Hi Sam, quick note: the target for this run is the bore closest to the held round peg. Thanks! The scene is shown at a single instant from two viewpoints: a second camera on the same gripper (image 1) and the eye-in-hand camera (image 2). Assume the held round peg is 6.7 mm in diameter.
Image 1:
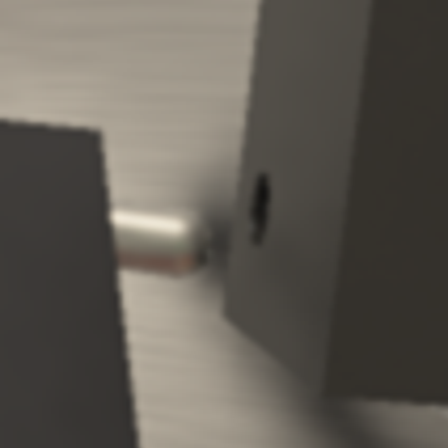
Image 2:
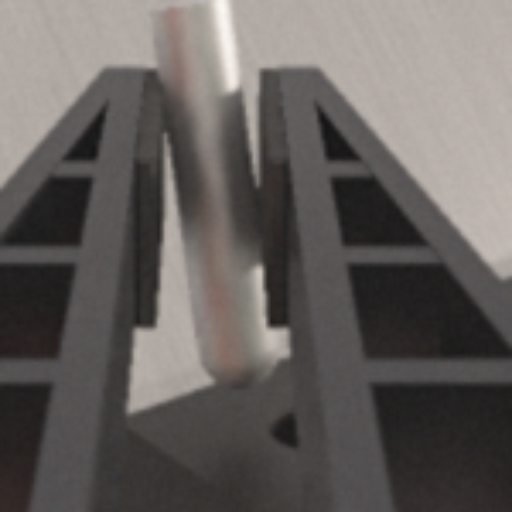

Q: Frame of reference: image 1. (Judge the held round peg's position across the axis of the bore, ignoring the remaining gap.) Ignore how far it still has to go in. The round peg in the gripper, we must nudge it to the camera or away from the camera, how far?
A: To the camera, 3.8 mm.

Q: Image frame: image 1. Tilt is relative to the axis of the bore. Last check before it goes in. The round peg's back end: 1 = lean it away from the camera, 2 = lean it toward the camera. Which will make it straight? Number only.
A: 2

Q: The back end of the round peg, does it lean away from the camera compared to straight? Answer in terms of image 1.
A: Yes

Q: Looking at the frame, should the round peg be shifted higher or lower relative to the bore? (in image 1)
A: Higher

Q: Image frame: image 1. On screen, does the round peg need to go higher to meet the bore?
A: Yes
